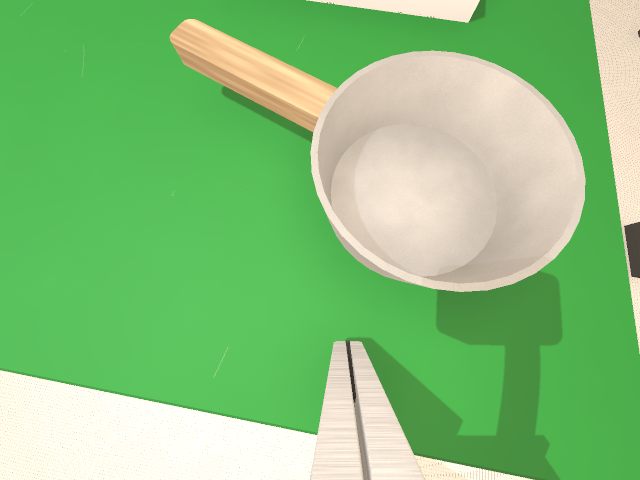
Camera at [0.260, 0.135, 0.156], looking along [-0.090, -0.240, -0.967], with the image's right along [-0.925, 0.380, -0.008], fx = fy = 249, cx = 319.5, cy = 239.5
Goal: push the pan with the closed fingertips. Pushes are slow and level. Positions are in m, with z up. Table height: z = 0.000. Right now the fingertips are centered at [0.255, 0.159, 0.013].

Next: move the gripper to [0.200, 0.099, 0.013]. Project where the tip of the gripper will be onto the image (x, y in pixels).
[391, 210]

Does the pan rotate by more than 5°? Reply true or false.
false
